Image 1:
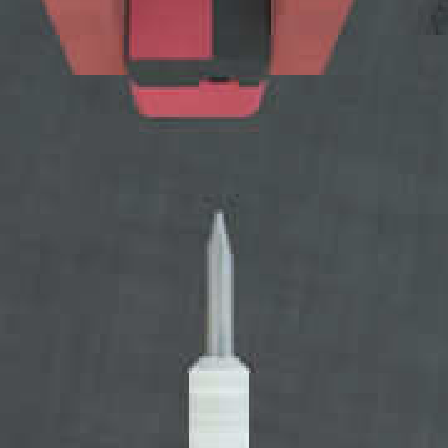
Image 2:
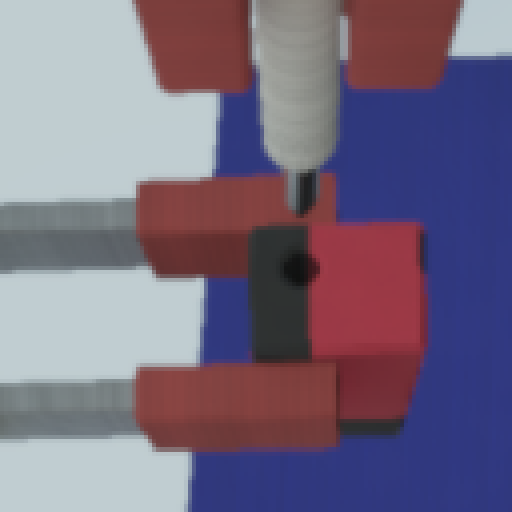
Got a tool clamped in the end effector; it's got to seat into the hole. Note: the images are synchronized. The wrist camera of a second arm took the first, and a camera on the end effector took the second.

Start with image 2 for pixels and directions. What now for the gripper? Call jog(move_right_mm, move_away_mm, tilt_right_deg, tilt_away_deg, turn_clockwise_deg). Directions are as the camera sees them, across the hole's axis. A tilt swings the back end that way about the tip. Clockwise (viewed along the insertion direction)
jog(0.0, 0.0, 0, 0, 0)
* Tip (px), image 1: [218, 211]
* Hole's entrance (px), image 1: [219, 84]
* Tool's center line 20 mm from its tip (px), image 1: [218, 331]
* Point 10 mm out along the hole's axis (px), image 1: [218, 145]
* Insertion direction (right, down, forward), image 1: [0.00, -1.00, -0.04]
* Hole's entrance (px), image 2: [301, 266]
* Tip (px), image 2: [301, 216]
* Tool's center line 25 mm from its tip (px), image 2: [300, 140]
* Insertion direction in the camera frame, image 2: [0.03, 0.12, 0.99]
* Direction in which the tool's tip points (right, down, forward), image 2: [0.04, 0.12, 0.99]
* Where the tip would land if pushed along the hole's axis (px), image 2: [302, 266]
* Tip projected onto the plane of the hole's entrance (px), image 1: [219, 85]
